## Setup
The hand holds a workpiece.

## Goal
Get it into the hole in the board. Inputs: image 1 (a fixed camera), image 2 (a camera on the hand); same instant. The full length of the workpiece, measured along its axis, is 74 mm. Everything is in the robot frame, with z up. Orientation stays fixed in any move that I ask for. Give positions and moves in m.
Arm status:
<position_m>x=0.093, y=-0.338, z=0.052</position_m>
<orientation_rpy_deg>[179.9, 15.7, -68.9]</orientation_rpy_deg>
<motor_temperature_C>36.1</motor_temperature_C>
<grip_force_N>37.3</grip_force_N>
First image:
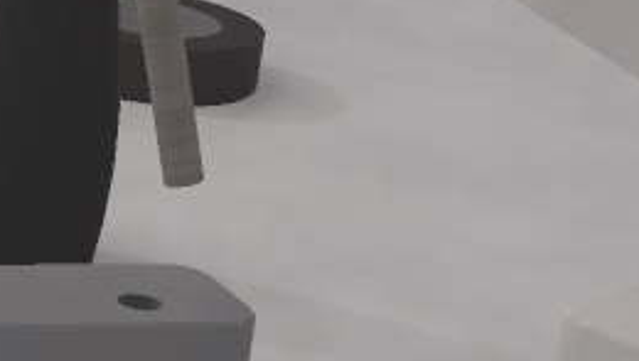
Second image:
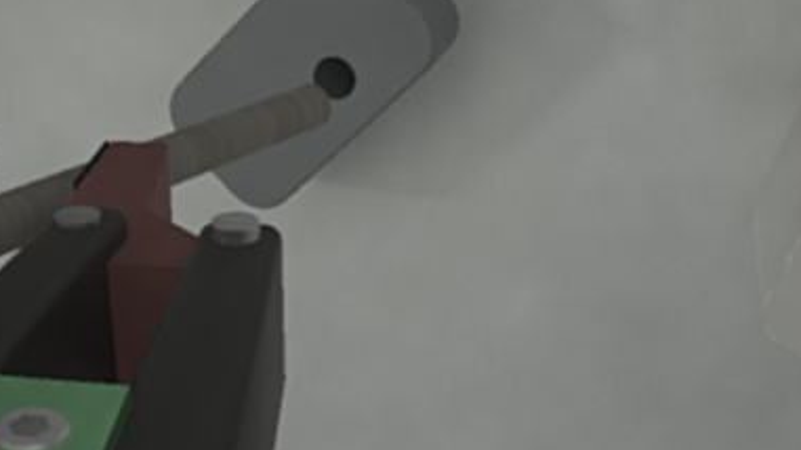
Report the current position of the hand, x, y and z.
x=0.093, y=-0.338, z=0.052

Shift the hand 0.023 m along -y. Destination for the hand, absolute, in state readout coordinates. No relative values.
x=0.093, y=-0.361, z=0.052

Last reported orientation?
[179.9, 15.7, -68.9]
